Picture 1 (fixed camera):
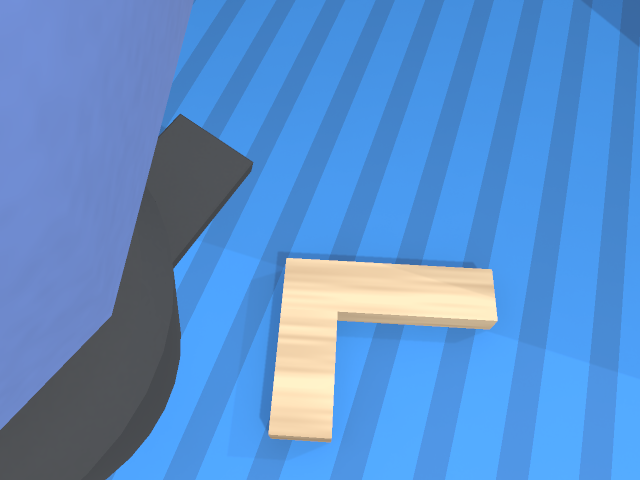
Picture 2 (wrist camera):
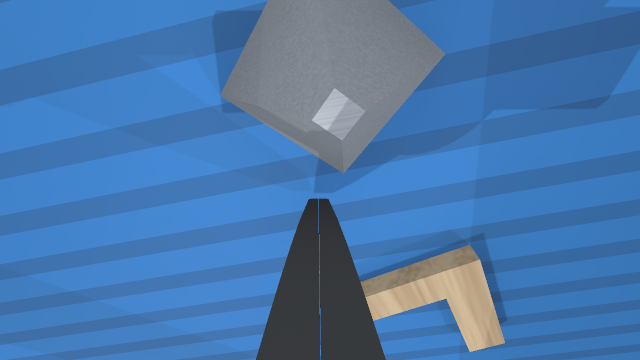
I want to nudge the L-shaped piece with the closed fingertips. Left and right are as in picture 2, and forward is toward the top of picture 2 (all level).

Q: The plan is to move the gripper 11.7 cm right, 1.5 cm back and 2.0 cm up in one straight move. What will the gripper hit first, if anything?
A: Nothing

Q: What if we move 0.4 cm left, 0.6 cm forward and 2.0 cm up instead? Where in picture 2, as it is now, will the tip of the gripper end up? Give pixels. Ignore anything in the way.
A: (307, 222)
